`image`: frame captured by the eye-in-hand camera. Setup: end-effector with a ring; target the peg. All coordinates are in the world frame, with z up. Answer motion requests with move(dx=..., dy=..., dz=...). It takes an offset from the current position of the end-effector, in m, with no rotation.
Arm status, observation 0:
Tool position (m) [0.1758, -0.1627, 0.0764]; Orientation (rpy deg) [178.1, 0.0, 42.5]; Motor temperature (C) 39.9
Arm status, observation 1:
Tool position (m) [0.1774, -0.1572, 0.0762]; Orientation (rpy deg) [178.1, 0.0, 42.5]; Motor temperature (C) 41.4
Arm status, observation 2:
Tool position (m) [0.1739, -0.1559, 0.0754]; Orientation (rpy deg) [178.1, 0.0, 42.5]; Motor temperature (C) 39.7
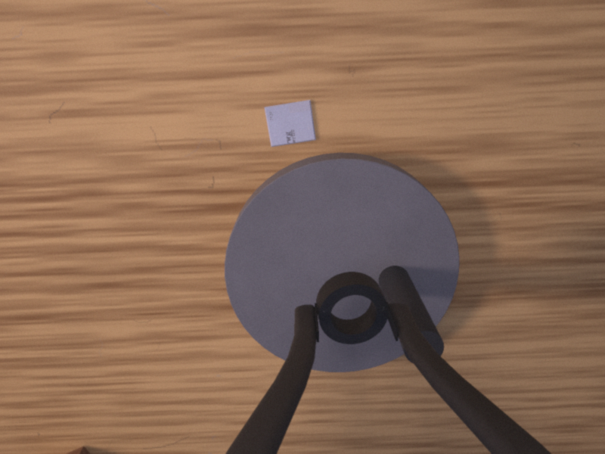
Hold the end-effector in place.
move(dx=0.0000, dy=0.0000, dz=0.0000)
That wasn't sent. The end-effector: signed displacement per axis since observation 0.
[-0.0019, 0.0068, -0.0010]
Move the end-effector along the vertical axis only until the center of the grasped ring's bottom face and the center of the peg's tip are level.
move(dx=0.0000, dy=0.0000, dz=-0.0011)
